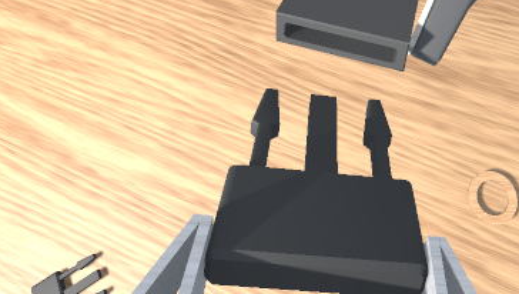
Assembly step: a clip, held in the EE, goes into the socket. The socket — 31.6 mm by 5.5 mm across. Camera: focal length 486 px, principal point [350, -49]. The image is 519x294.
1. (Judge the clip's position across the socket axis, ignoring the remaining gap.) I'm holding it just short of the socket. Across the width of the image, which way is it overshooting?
To the right.
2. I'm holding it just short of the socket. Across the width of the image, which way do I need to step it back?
To the left.
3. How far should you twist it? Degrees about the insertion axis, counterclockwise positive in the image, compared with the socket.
+2
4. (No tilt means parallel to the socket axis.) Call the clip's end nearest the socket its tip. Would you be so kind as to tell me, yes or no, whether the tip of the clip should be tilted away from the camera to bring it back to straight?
No
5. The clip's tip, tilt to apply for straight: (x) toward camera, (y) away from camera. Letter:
x
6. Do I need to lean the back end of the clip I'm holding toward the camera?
No.
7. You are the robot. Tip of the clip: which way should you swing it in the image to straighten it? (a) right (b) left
a
